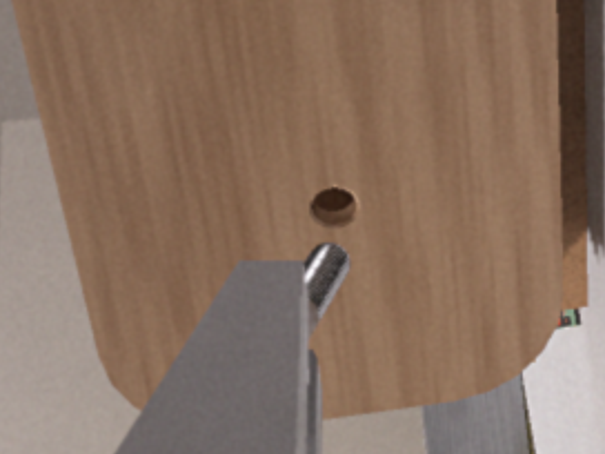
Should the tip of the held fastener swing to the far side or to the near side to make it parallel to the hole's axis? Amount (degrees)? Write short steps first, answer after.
Tip at [330, 260]
10 mm back along its center line: [306, 298]
If it were straight, that would be at [332, 314]
The difference has a component of 14.7 px to the near side
At about 7.46 px/mm, that's 14.7 / 7.46 = 2.0 mm
Its back end leans asin(2.0 / 10) = 12° that way, so its tip points to the far side
So: near side, 12°
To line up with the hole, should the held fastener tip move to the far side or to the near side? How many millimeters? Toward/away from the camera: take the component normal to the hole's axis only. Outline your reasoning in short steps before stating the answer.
Tip at [330, 260], hole at [334, 207]
Gap along the axis ≈ 10.7 mm
Pushed straight in, it lands at [328, 209]
Its miss has a component of 1.9 px to the far side
Scale that way ≈ 6.87 px/mm
Offset = 1.9 / 6.87 = 0.3 mm
So: near side, 0.3 mm
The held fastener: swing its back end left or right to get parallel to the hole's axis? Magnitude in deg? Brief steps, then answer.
Tip at [330, 260]
10 mm back along its center line: [306, 298]
If it were straight, that would be at [332, 314]
The difference has a component of 25.0 px left
At about 9.47 px/mm, that's 25.0 / 9.47 = 2.6 mm
Its back end leans asin(2.6 / 10) = 15° that way, so its tip points right
So: right, 15°
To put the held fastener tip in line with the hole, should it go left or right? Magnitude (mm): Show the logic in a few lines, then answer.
Tip at [330, 260], hole at [334, 207]
Gap along the axis ≈ 10.7 mm
Pushed straight in, it lands at [328, 209]
Its miss has a component of 6.2 px left
Scale that way ≈ 8.34 px/mm
Offset = 6.2 / 8.34 = 0.7 mm
So: right, 0.7 mm
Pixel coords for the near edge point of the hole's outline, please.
[333, 188]
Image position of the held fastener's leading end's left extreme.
[309, 260]
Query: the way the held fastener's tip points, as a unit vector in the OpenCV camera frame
[0.06, -0.27, 0.96]
